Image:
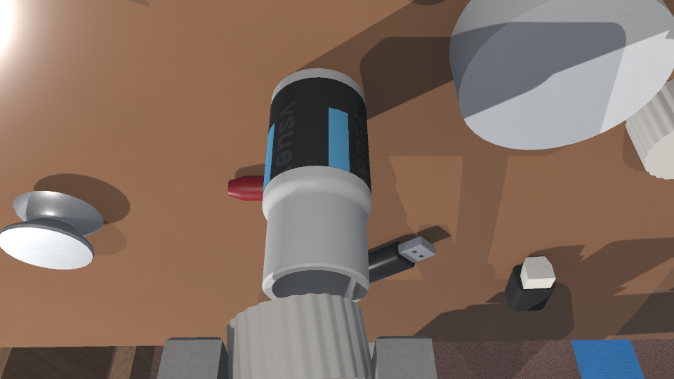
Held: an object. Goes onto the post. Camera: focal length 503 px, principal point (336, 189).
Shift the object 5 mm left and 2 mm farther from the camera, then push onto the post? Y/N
No. That move goes the wrong way. Tilt the object's tail end 9° left, pivoting on its leading end. Move the object 5 mm right and 2 mm farther from the camera. Then slide it straight on.
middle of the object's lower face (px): (295, 322)
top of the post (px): (316, 290)
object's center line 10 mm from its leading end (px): (300, 367)
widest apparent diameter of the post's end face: 103 px
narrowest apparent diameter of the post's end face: 44 px
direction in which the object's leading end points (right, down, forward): [-0.17, -0.81, 0.56]
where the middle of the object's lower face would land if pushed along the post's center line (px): (296, 286)
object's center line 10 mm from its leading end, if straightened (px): (293, 367)
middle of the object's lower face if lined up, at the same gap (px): (315, 325)
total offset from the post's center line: 5 mm
